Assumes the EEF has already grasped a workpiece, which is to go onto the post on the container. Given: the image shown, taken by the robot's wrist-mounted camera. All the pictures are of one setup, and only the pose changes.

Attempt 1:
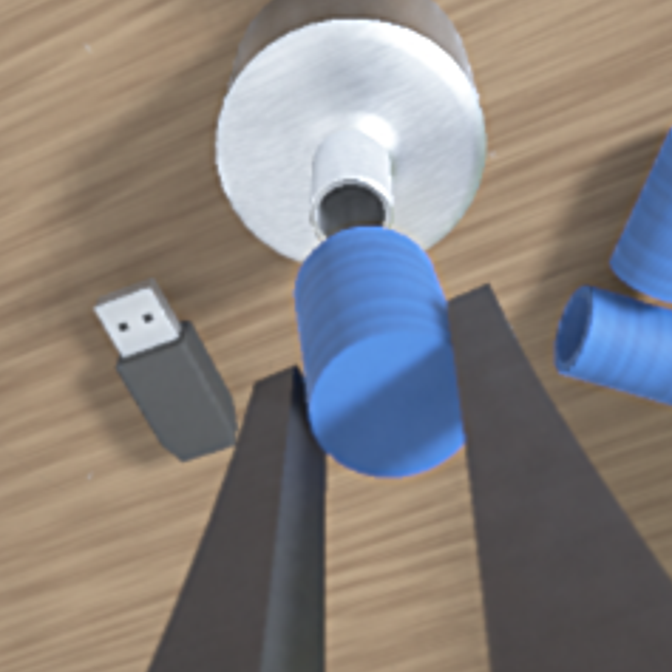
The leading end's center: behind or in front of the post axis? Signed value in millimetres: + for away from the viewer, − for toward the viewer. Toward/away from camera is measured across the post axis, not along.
-0.7
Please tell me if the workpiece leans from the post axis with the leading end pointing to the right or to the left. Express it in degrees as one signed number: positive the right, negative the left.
-6
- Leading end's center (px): (365, 291)

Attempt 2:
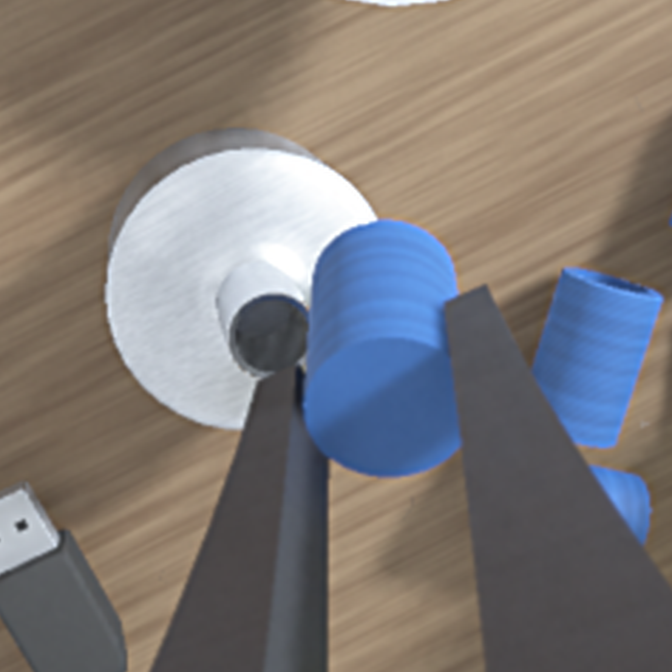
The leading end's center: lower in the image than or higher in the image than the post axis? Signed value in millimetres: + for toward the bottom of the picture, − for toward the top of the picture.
-7.8
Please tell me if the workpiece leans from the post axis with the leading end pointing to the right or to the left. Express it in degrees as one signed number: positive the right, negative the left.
10
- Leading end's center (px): (383, 283)

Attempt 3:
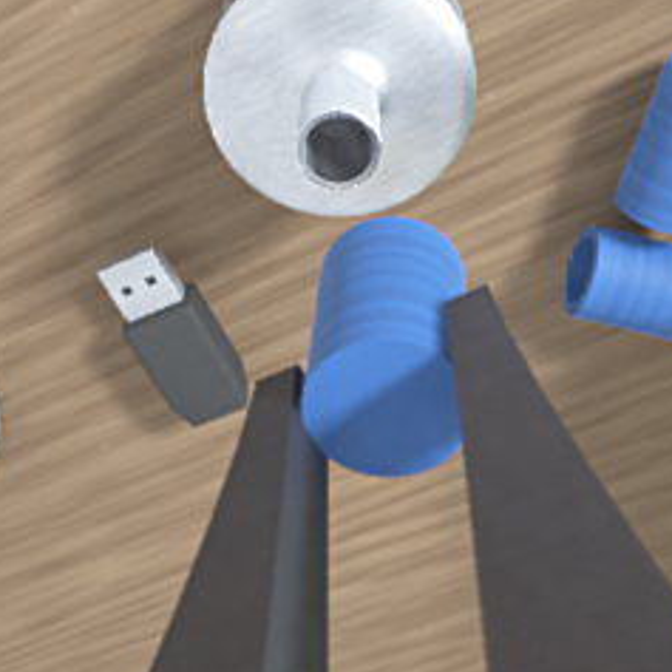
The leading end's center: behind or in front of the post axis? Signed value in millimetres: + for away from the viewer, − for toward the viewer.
6.5
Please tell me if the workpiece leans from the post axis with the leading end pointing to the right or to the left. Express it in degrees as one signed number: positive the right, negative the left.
3
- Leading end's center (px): (391, 280)

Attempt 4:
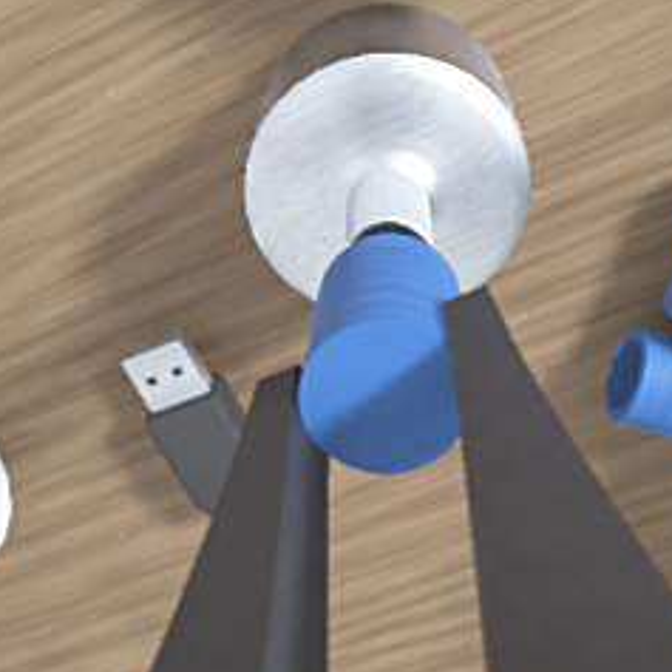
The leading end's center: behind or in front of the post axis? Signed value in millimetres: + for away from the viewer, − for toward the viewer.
0.3
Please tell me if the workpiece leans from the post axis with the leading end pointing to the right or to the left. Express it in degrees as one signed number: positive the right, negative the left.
2
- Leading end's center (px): (389, 300)

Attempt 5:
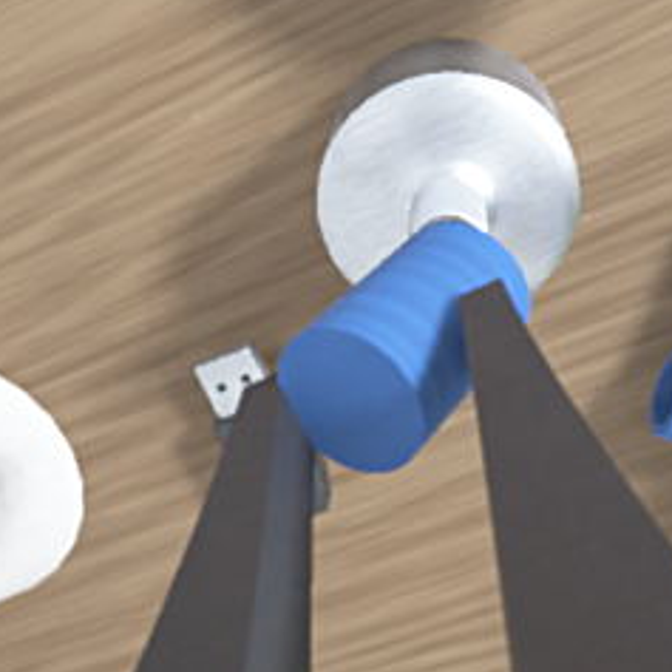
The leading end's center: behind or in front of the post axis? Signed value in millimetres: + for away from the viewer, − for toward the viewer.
-5.9
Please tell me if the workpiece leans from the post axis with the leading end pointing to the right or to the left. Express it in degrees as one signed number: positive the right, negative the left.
28
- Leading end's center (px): (462, 288)

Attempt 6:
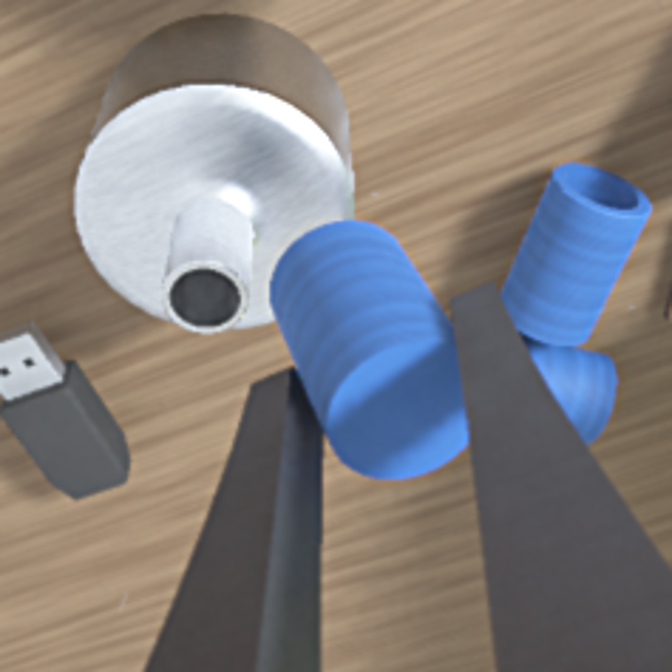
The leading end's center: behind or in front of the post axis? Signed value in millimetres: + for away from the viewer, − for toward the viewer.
-11.3
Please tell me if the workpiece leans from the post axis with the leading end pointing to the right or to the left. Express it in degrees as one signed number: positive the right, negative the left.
-14
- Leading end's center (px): (338, 283)

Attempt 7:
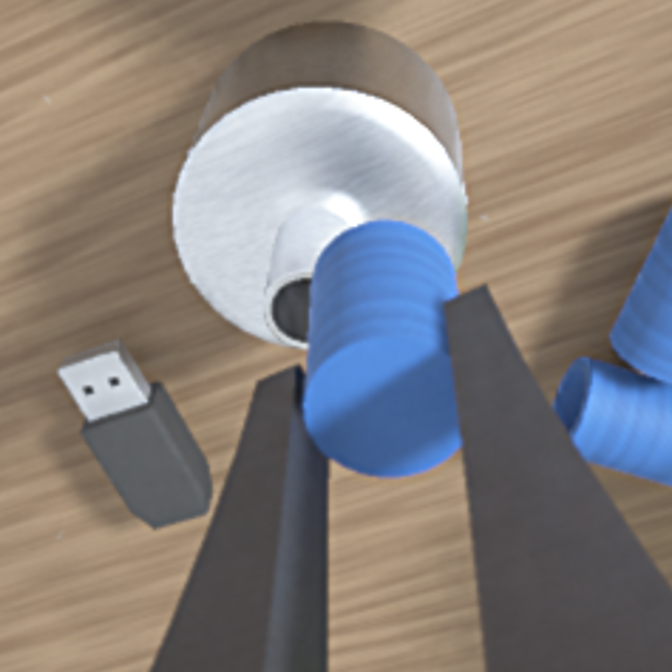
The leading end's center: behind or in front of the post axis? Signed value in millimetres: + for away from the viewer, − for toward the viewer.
-6.1
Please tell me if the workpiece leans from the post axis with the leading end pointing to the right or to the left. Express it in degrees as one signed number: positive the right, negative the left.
-2
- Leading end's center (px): (383, 283)

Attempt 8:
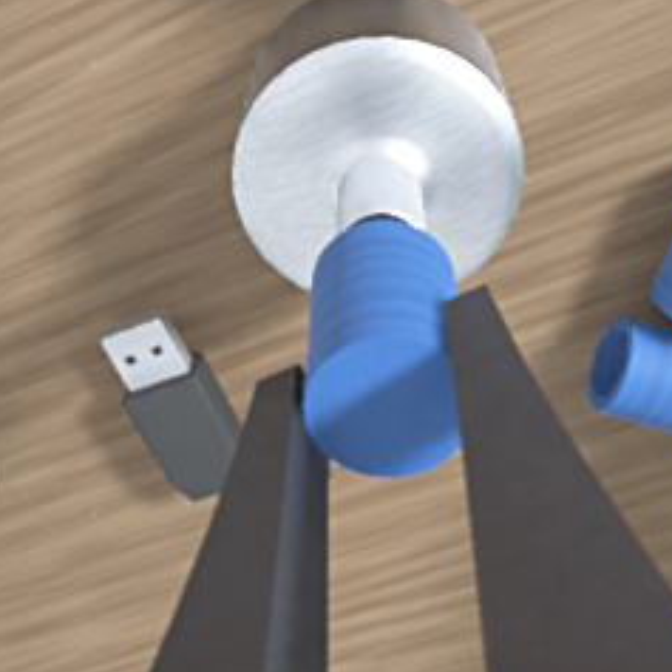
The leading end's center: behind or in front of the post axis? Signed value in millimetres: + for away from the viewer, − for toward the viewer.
0.0
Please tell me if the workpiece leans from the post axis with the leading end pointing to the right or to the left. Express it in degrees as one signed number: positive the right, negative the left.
0
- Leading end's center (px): (383, 283)
